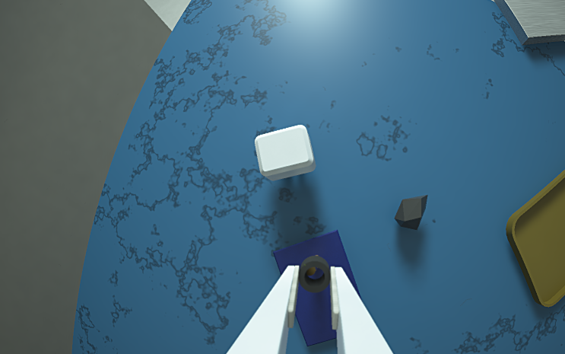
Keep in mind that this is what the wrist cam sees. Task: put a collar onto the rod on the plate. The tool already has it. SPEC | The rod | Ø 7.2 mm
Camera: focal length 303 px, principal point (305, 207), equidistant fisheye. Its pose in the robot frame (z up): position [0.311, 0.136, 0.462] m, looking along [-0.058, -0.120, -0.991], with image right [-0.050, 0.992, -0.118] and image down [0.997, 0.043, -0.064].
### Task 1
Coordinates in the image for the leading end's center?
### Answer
(314, 270)

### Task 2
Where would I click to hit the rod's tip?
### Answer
(309, 269)

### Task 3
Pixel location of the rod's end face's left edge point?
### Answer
(303, 269)

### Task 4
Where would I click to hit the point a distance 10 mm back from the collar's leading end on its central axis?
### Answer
(314, 273)

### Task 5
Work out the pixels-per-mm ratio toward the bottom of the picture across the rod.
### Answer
1.7

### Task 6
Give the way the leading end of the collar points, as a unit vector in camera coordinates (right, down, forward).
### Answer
[0.04, 0.01, 1.00]

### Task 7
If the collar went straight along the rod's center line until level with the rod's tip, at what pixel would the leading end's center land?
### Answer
(314, 269)

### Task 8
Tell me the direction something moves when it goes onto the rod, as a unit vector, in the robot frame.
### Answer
[0.00, 0.00, -1.00]

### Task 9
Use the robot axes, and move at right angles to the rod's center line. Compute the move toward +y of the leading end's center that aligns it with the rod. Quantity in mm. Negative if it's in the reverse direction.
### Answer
-3.3

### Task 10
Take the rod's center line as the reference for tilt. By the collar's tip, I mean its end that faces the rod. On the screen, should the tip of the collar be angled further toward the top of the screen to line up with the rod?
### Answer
No

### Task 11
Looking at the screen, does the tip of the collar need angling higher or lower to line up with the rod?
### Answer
Lower

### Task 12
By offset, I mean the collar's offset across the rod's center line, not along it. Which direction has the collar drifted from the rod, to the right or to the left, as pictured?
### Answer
It has drifted to the right.

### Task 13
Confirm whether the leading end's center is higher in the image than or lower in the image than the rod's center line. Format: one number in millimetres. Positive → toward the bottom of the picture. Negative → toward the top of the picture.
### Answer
0.0

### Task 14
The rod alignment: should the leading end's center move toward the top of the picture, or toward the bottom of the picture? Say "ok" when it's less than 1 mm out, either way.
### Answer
ok

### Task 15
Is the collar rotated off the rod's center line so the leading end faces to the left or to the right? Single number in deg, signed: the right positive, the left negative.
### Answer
-5

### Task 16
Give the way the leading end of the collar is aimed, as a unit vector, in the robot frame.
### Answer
[-0.05, -0.08, -1.00]
